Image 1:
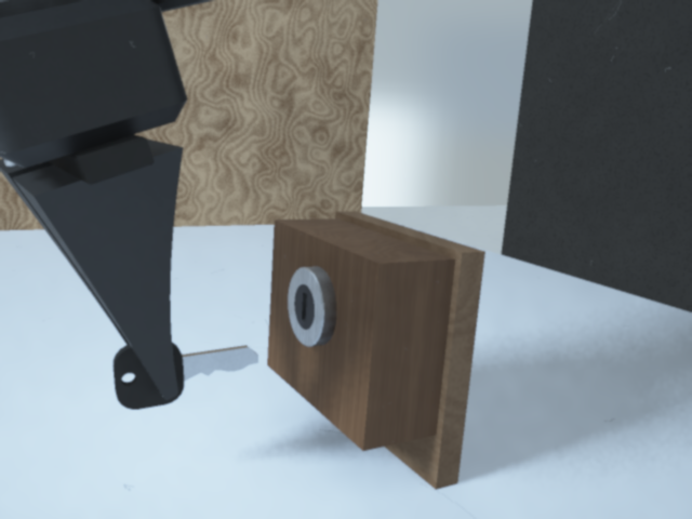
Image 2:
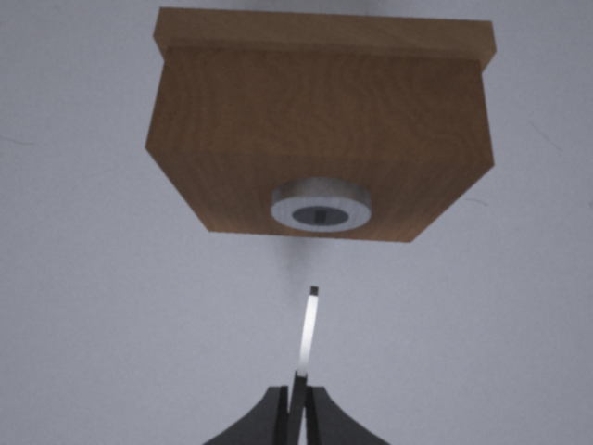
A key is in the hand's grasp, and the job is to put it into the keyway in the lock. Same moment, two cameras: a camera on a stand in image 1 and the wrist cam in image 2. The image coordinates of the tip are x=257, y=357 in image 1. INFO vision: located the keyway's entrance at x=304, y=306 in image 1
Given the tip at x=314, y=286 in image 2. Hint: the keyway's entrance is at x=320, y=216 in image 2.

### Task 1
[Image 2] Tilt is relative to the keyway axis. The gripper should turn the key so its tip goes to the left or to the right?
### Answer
So the tip goes to the left.
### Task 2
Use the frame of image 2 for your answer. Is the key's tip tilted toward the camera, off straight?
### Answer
Yes.
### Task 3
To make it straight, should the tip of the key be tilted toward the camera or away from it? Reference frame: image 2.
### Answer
The tip should be tilted 4° away from the camera.
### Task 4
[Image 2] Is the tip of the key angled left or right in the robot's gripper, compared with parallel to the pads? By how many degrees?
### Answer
10° right
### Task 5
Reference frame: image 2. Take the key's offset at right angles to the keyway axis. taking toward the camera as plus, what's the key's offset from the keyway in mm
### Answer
-15.3 mm
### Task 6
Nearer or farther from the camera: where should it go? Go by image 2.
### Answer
nearer
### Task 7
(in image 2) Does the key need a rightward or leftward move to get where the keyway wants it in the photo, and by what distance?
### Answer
Rightward, 0.8 mm
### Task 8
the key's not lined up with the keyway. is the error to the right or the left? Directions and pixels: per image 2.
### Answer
to the left
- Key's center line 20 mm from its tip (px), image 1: x=193, y=367
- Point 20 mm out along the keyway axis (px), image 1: x=245, y=312
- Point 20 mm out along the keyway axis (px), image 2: x=317, y=295
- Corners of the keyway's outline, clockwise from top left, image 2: x=315, y=209, x=327, y=210, x=324, y=222, x=313, y=222
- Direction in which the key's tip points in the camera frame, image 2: [0.17, -0.95, 0.25]
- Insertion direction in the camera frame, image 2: [0.06, -0.94, 0.33]
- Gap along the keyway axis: 15.3 mm
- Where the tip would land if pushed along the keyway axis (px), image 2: x=316, y=234
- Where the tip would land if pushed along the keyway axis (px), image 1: x=301, y=352
